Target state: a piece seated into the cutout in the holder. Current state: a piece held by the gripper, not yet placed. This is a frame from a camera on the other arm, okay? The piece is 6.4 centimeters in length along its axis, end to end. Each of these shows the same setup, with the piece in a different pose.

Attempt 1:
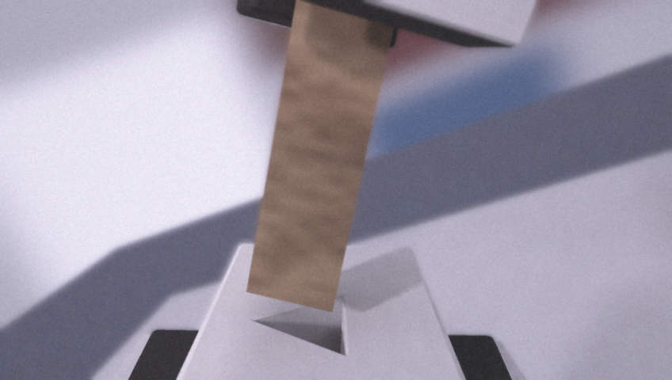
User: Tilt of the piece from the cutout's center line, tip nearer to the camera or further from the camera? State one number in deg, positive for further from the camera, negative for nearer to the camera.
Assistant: -4

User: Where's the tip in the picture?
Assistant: (293, 291)

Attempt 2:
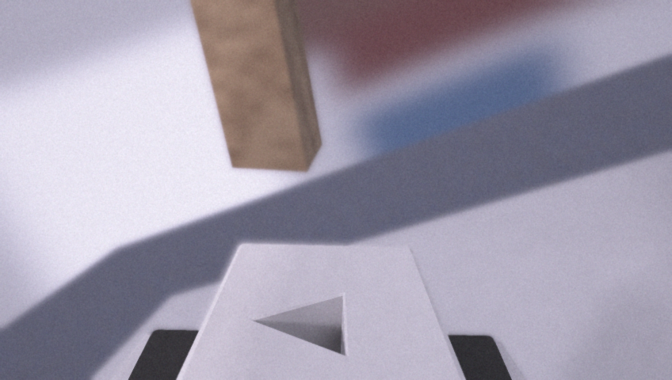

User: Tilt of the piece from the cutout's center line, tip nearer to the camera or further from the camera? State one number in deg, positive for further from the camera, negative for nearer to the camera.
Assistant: 1

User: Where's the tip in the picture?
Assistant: (287, 160)

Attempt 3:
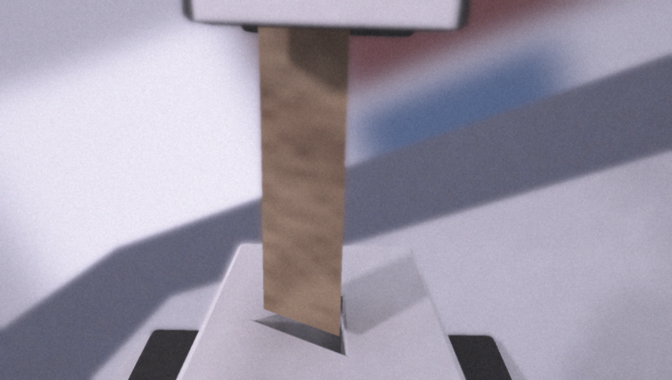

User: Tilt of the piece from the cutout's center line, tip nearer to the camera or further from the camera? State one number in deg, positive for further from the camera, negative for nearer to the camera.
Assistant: 0

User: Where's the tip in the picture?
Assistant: (313, 310)
